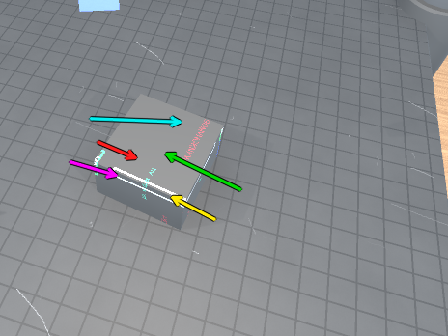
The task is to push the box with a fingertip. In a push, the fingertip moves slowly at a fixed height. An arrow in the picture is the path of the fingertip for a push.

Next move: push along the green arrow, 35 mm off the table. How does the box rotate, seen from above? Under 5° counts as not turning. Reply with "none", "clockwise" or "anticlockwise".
none
